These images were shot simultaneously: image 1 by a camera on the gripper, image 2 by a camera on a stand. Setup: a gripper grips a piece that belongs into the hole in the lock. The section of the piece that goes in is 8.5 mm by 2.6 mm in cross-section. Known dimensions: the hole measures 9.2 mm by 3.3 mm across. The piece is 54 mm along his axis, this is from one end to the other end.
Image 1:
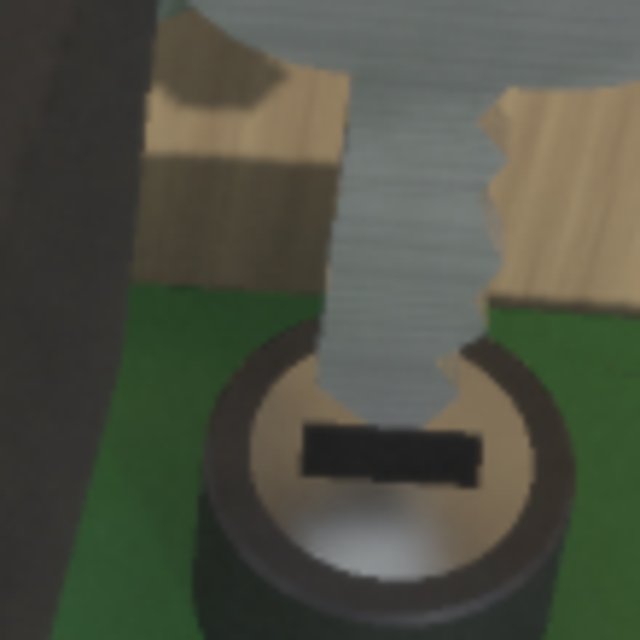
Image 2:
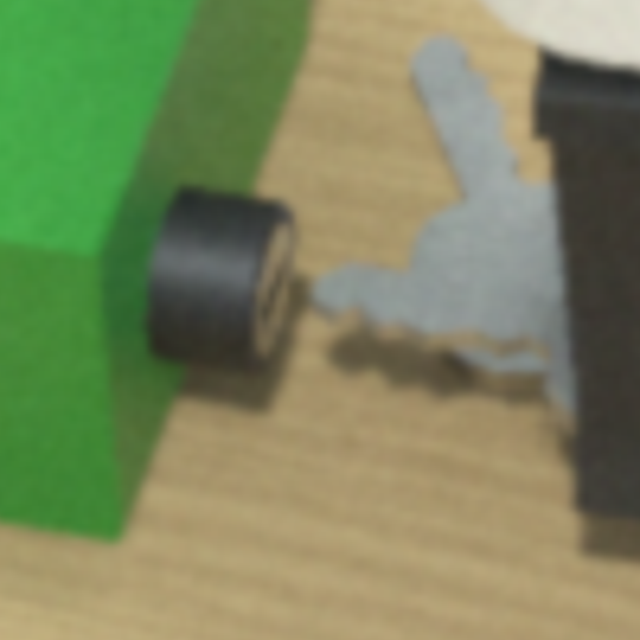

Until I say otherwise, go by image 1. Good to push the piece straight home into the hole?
Yes. It's lined up and straight, so slide it straight in.
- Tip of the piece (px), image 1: [396, 405]
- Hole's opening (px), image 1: [391, 455]
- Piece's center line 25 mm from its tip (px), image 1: [446, 75]
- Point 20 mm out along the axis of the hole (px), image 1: [429, 206]
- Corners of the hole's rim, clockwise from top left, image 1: [302, 421], [481, 433], [481, 489], [299, 477]
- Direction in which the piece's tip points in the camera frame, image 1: [-0.10, 0.75, 0.65]
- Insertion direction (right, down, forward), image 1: [-0.10, 0.75, 0.65]
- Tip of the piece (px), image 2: [314, 295]
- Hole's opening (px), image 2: [274, 290]
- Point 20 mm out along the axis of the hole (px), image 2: [457, 321]
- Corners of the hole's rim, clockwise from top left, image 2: [284, 248], [285, 270], [263, 331], [262, 310]
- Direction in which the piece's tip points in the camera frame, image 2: [-0.97, -0.17, 0.16]
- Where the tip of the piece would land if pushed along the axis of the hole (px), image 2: [274, 288]
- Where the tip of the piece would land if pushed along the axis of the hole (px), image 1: [388, 457]
